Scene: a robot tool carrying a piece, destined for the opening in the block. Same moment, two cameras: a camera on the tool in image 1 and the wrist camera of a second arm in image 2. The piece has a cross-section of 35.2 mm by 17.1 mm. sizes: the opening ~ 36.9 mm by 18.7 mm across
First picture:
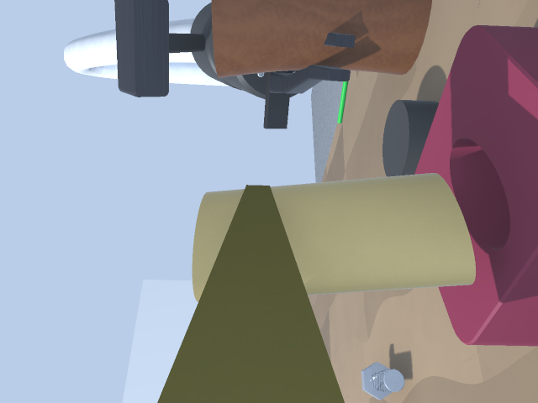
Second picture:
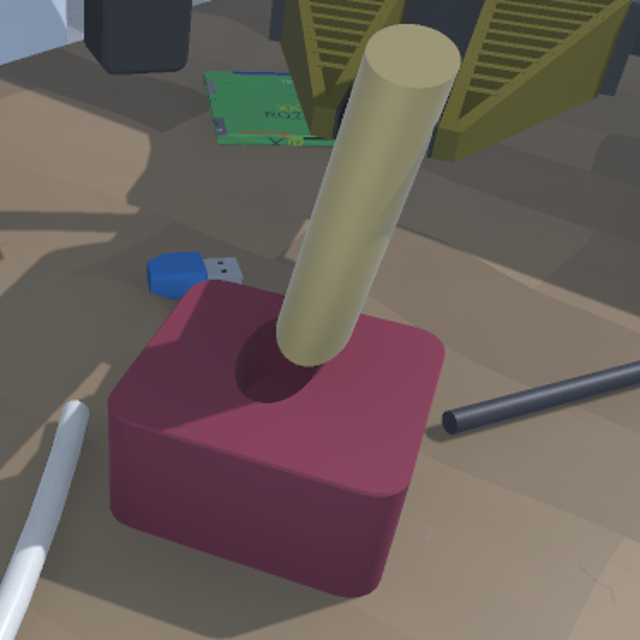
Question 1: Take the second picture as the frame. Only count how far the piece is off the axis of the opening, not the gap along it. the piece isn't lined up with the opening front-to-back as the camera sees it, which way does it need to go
forward, toward the camera
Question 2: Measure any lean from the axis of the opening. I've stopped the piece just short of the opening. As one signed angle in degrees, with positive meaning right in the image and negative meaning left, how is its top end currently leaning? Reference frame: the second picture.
8°
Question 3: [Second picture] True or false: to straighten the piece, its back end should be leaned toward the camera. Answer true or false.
false
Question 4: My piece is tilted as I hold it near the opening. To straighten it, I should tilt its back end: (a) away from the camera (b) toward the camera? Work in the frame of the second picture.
a
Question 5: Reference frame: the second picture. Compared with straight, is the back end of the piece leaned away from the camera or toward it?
Toward the camera
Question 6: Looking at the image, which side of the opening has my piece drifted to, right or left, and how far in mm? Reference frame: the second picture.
Right, 6.9 mm
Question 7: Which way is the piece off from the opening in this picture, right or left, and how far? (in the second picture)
Right, 6.9 mm
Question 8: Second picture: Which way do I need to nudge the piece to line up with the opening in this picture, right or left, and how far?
Left, 6.9 mm
